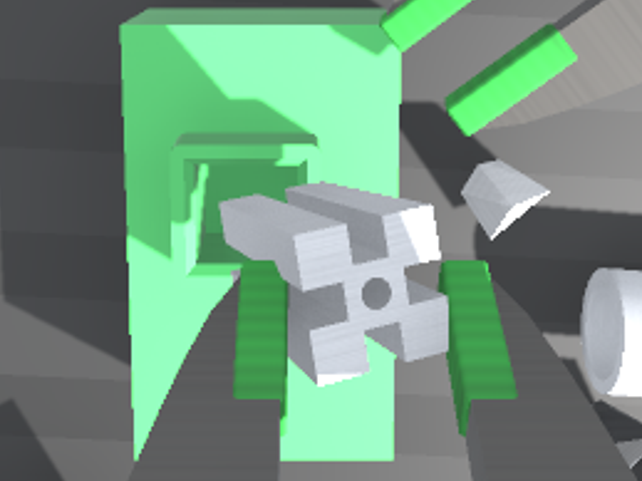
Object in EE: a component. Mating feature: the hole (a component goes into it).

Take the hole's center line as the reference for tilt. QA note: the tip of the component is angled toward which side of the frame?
Left
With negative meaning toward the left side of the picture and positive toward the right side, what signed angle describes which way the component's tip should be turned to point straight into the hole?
+15°
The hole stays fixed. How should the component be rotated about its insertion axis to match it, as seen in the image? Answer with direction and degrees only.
clockwise 8 degrees
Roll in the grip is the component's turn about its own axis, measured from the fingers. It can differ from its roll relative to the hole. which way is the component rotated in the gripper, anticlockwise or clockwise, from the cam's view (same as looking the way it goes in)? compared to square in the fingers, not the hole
anticlockwise
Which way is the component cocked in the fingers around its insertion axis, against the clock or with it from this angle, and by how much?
Against the clock, 10°
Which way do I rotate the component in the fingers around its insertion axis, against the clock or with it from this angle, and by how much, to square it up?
With the clock, 10°
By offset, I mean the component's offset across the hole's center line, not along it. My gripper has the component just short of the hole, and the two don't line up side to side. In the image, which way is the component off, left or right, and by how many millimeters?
Right, 7.1 mm
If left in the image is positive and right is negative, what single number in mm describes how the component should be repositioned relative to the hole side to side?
+7.1 mm
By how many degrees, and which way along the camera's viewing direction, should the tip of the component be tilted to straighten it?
14° toward the camera
